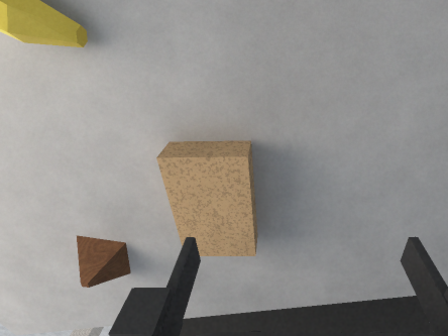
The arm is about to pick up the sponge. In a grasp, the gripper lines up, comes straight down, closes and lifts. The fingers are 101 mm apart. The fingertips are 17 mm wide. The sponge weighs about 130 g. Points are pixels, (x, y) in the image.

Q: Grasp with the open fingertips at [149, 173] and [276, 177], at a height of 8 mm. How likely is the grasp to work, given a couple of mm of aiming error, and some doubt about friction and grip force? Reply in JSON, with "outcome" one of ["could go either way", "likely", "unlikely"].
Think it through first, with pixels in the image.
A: Way in: clear.
The fingers overlap it by 19 mm from their tips.
Width at the pads: 63 mm
Once gripped, the pads press on it head-on.
Weight: about 130 g
Center of mass: [215, 202], 23 mm horizontally from the middle of where it's gripped
The pads can hold that.
Answer: {"outcome": "likely"}
